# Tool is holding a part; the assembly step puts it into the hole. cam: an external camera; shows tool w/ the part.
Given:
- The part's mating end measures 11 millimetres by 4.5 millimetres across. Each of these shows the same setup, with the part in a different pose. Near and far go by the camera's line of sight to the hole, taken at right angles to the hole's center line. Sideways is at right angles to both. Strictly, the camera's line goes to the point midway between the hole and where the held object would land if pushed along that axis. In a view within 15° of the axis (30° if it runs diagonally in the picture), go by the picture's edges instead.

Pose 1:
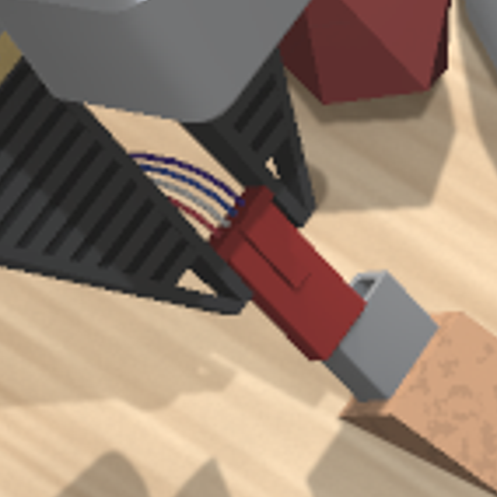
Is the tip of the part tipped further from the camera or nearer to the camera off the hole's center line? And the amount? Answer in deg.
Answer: 0 deg
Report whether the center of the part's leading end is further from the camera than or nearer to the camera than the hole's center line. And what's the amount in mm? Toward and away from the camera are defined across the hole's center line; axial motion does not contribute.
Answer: Nearer, 6.2 mm
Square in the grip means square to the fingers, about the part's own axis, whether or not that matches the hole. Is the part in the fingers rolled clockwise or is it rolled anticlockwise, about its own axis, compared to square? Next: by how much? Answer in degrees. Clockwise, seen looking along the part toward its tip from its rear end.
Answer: 0 deg
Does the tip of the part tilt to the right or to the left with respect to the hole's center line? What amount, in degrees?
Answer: 0 deg
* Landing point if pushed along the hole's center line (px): [342, 337]
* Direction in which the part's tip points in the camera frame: [0.61, 0.64, 0.48]
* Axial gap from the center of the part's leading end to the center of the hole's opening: 0.8 mm

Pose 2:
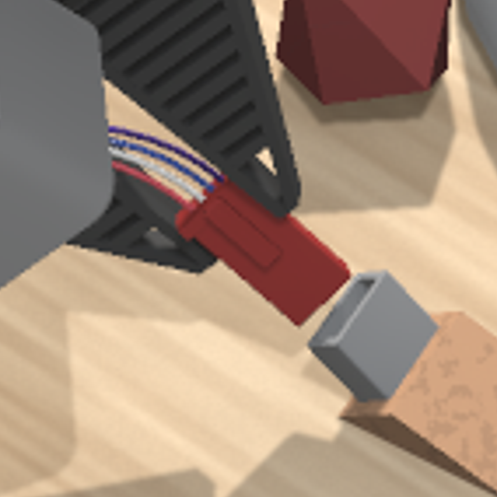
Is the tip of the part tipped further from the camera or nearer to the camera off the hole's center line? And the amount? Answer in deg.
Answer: Further, 2 deg
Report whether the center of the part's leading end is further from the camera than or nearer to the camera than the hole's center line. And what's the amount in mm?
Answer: Further, 2.9 mm
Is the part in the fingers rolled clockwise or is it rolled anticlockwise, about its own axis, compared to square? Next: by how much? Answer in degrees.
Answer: Anticlockwise, 19 deg
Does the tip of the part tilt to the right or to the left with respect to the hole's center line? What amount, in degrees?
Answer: Right, 5 deg
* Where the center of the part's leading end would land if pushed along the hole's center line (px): [334, 308]
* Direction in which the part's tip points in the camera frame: [0.66, 0.56, 0.50]
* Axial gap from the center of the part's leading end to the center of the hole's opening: 2.6 mm

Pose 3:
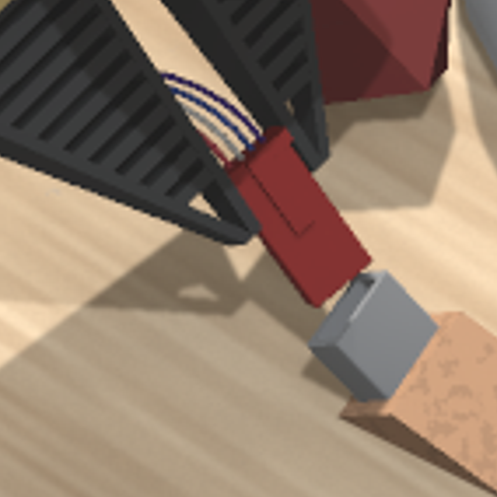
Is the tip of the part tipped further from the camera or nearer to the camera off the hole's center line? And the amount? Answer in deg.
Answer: Nearer, 4 deg
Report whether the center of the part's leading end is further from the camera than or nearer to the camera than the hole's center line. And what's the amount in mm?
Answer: Further, 3.4 mm
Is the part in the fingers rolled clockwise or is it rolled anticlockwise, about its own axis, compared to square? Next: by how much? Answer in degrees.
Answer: Clockwise, 18 deg
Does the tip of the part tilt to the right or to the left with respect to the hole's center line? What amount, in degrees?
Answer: Left, 7 deg
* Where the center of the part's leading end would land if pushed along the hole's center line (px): [349, 292]
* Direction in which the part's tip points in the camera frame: [0.54, 0.74, 0.42]
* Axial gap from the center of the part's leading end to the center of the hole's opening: 2.0 mm

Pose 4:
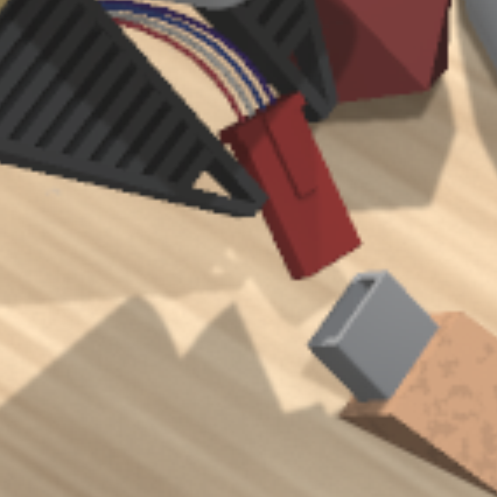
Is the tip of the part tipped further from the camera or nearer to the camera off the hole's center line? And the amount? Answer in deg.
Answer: Nearer, 11 deg
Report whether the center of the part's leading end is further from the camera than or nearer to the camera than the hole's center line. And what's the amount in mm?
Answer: Further, 4.1 mm
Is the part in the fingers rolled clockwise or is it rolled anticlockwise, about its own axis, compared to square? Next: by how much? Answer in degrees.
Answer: 0 deg
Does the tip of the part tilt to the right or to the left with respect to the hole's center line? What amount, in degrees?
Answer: Left, 18 deg
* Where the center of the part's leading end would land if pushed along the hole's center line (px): [351, 288]
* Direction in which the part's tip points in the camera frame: [0.39, 0.87, 0.29]
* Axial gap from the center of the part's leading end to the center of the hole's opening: 5.5 mm

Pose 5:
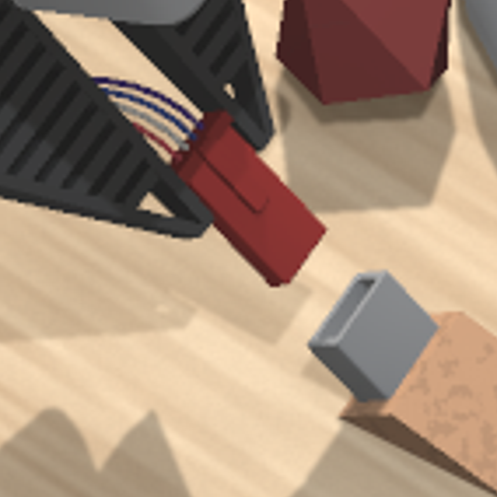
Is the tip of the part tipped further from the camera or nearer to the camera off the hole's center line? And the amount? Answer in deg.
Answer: 0 deg
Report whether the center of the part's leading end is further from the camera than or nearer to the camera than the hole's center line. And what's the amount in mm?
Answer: 0.0 mm
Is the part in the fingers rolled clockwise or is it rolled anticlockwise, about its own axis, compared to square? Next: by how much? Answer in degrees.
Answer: 0 deg
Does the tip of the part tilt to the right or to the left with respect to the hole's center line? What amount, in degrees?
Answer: 0 deg
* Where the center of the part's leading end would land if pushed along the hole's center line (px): [346, 308]
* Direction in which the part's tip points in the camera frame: [0.61, 0.64, 0.48]
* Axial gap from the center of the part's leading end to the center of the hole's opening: 10.6 mm

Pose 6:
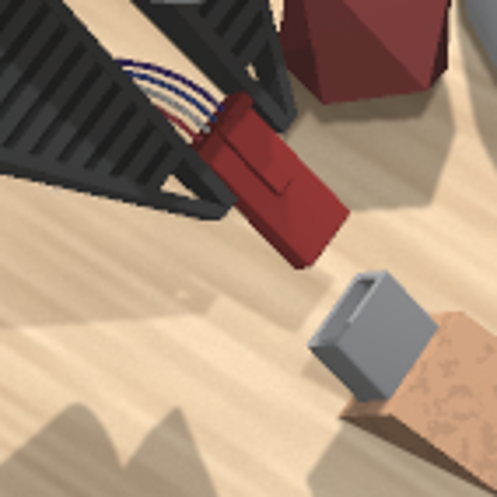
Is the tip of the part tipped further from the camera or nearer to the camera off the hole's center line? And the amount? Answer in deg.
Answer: Nearer, 3 deg
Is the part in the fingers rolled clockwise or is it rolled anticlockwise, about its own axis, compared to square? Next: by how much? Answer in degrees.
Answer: 0 deg
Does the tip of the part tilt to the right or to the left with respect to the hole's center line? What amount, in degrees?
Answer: Right, 1 deg
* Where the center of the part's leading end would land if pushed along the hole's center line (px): [370, 290]
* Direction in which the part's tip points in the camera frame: [0.63, 0.65, 0.43]
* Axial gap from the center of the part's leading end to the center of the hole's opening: 10.5 mm

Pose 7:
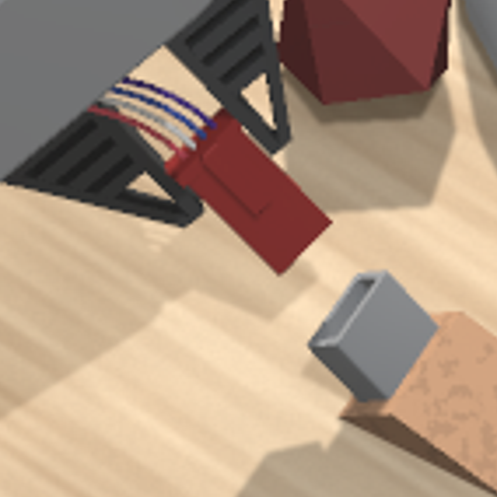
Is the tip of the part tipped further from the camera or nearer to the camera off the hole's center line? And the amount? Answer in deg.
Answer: Further, 10 deg
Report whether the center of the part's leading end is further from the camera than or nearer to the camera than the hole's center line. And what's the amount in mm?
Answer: Further, 5.3 mm
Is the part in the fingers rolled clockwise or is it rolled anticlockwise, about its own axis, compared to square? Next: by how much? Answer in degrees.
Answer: Anticlockwise, 13 deg
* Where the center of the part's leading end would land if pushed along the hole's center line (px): [344, 290]
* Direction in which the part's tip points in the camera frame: [0.56, 0.55, 0.62]
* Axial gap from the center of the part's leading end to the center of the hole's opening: 9.9 mm

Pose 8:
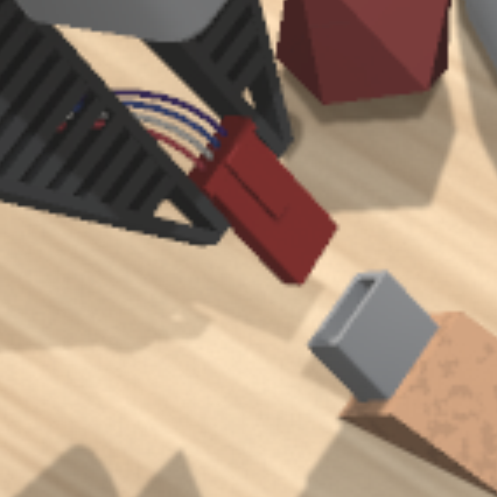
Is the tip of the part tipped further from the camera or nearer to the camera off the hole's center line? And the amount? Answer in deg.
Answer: Further, 12 deg
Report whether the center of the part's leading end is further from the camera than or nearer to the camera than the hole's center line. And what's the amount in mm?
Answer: Further, 0.7 mm
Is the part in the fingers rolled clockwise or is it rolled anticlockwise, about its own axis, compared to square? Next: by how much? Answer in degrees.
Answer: 0 deg
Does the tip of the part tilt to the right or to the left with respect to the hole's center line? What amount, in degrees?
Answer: 0 deg
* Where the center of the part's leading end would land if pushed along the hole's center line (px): [353, 300]
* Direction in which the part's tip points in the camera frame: [0.52, 0.56, 0.64]
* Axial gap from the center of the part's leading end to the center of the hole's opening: 9.5 mm
